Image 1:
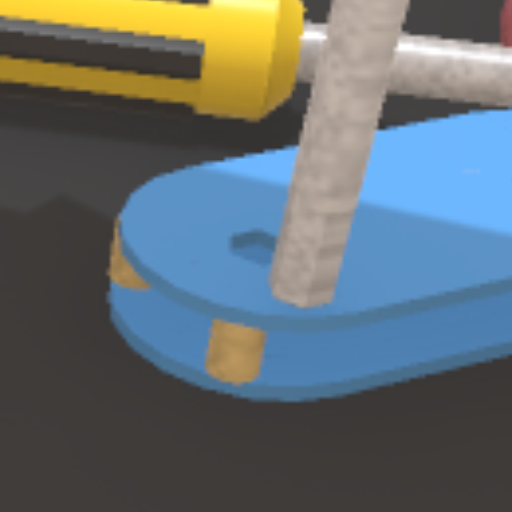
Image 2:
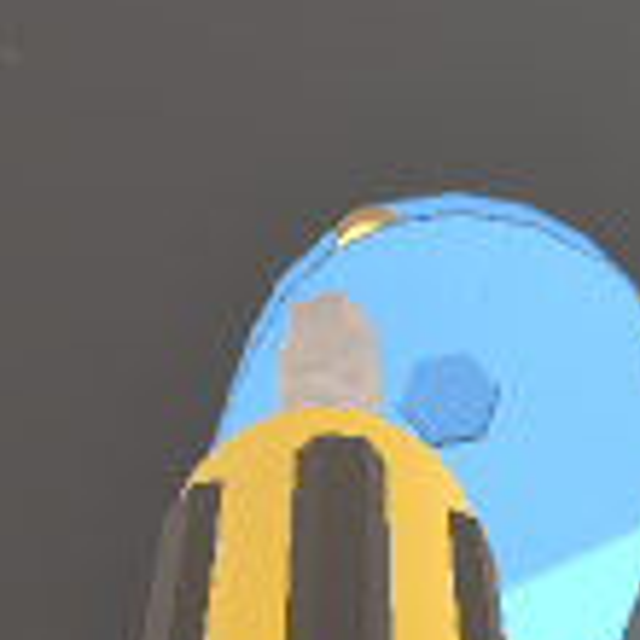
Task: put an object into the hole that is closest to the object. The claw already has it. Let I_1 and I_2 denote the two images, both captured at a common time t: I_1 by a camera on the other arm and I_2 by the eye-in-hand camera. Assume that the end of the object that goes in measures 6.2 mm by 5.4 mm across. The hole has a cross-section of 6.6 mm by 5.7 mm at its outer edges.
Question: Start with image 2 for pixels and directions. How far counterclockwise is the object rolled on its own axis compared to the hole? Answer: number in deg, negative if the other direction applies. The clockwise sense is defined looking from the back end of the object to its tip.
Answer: 4
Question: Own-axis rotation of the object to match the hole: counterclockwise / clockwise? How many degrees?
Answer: Clockwise, 4 degrees
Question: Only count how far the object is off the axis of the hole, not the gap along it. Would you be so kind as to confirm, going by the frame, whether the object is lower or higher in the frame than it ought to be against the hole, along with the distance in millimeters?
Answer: Higher, 4 mm
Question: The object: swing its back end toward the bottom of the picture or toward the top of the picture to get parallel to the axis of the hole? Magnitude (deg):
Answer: Up, 3 degrees
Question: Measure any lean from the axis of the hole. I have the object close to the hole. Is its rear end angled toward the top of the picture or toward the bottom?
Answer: Bottom
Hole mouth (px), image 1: (260, 247)
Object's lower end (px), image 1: (299, 294)
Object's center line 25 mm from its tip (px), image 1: (360, 43)
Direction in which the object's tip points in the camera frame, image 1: [-0.13, 0.82, 0.56]
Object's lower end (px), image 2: (327, 334)
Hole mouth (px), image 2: (449, 400)
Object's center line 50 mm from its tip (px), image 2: (321, 604)
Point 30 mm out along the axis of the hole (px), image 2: (476, 526)
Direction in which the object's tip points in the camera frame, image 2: [0.00, -0.25, 0.97]
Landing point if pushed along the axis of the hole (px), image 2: (327, 333)
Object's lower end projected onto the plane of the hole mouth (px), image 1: (298, 296)
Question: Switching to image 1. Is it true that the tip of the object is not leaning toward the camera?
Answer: No
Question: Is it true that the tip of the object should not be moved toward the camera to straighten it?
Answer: Yes
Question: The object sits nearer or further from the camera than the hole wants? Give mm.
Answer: Nearer, 8 mm.
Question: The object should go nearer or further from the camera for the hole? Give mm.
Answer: Further, 8 mm.
